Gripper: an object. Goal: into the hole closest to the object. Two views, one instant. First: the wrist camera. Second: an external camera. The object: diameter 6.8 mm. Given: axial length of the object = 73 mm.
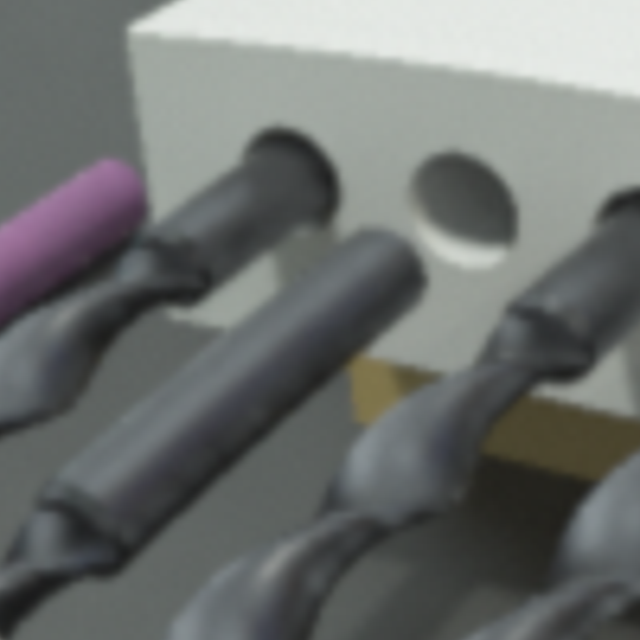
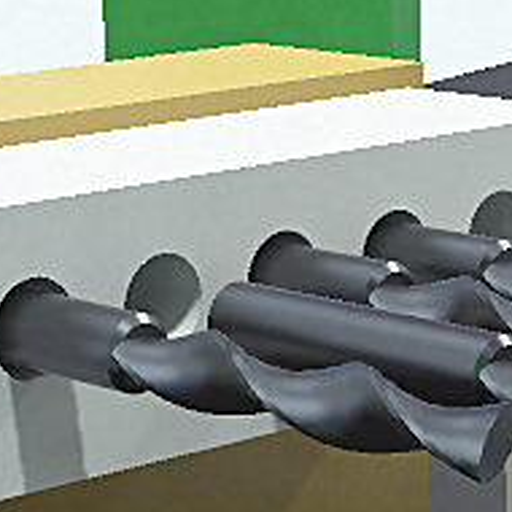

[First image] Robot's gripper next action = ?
It's lined up and straight, so guide it straight in.
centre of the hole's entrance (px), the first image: [462, 209]
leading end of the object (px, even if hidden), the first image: [389, 266]
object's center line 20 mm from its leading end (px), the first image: [207, 417]
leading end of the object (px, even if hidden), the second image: [231, 318]
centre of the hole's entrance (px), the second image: [163, 303]
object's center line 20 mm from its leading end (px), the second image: [393, 353]
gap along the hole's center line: 9.1 mm
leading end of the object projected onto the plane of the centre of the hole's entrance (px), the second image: [163, 303]
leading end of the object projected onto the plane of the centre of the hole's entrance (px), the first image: [462, 209]
